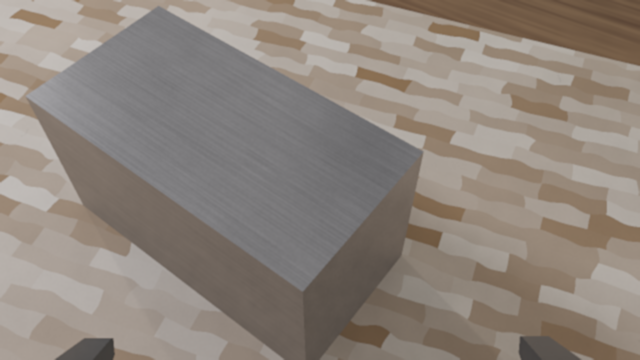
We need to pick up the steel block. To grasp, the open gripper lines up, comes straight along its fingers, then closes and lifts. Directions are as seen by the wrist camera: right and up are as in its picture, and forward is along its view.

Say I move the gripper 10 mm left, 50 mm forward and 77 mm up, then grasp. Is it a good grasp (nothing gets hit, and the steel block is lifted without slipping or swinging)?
No

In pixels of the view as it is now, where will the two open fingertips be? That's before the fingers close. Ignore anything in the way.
(136, 55) and (436, 55)

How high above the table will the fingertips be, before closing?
85 mm

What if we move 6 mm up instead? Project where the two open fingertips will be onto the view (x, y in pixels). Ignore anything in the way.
(114, 319) and (519, 317)
